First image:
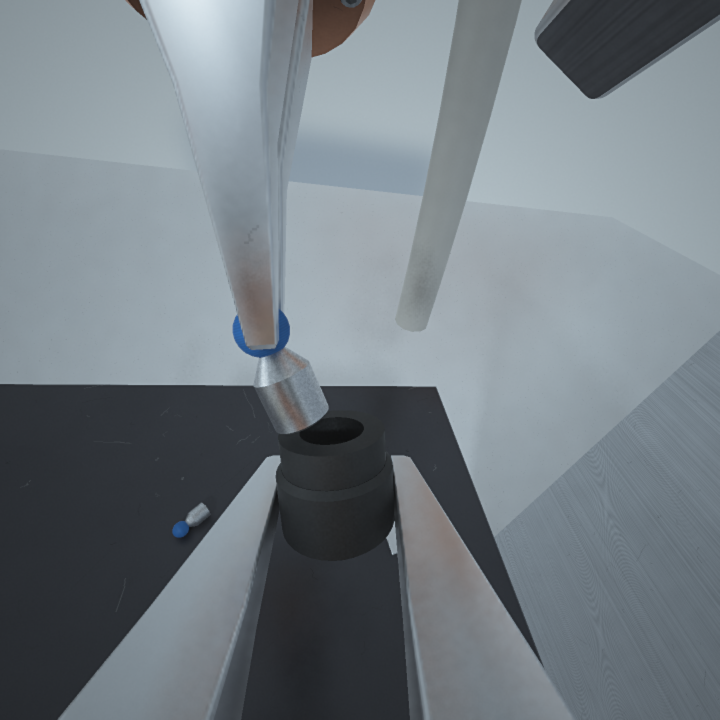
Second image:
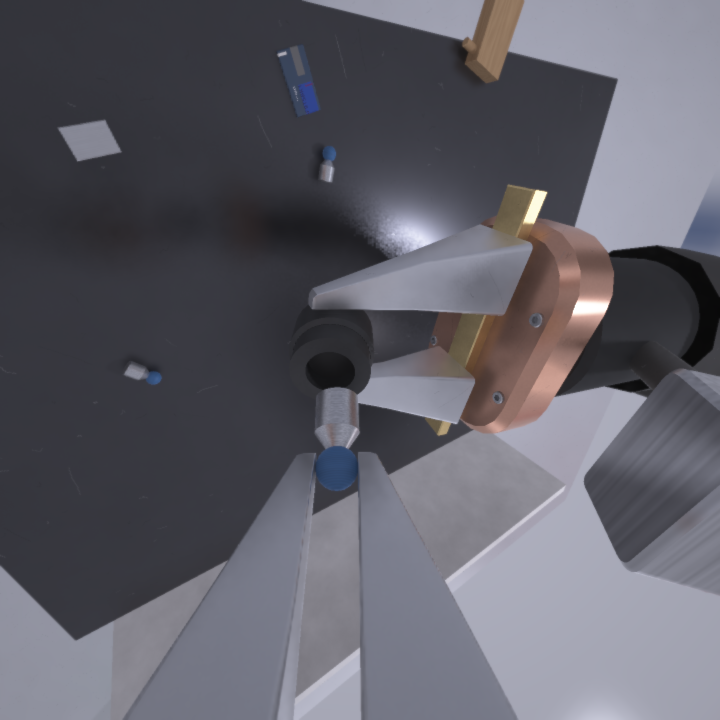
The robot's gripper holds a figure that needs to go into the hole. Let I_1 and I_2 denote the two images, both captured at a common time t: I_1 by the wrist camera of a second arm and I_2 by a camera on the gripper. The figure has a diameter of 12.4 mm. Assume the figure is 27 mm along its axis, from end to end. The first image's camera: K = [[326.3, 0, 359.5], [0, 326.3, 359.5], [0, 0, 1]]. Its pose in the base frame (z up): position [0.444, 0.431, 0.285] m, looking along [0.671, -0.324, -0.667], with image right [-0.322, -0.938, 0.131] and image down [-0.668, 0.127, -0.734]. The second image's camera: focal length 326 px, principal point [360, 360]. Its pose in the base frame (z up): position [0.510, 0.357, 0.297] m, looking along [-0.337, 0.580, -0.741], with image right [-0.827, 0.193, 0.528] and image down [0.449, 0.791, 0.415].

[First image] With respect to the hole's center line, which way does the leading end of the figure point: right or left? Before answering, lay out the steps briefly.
Leading end at [303, 419]
10 mm back along its center line: [284, 378]
If it were straight, that would be at [298, 375]
The difference has a component of 14.4 px left
At about 4.82 px/mm, that's 14.4 / 4.82 = 3.0 mm
Its back end leans asin(3.0 / 10) = 17° that way, so its leading end points right
Answer: right
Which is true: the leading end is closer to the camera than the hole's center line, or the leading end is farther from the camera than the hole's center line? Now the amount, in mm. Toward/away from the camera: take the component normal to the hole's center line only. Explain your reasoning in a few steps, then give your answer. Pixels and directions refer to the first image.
The first image: leading end at [303, 419], hole at [331, 429]
The second image: leading end at [337, 397], hole at [330, 372]
Let g be the gap along the axis, d the offset away from the first image's camera, and s the offset to the right in the first image
s ≈ -6.2 mm
In the first image it looks 2.9 mm out along the axis: 0.91 g + 0.41 d + 0.02 s = 2.9
In the second image it looks 2.7 mm across the axis (right is positive): -0.99 d - 0.13 s = 2.7
Solving: g = 4.2 mm, d = -1.9 mm
Answer: closer, 1.9 mm
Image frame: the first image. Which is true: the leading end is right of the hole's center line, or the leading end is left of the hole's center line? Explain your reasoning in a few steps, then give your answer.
Leading end at [303, 419], hole at [331, 429]
Gap along the axis ≈ 4.2 mm
Pushed straight in, it lands at [304, 436]
Its miss has a component of 27.6 px left
Scale that way ≈ 4.47 px/mm
Offset = 27.6 / 4.47 = 6.2 mm
Answer: left
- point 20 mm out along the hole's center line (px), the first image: [324, 344]
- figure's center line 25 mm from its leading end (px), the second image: [337, 483]
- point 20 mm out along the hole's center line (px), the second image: [325, 422]
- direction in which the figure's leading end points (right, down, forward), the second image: [-0.04, -0.80, 0.59]
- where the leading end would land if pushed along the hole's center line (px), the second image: [337, 388]
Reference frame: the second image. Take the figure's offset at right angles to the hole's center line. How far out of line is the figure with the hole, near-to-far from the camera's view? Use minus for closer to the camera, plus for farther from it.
+5.9 mm
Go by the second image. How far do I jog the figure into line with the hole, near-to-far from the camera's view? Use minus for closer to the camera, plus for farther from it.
-5.9 mm
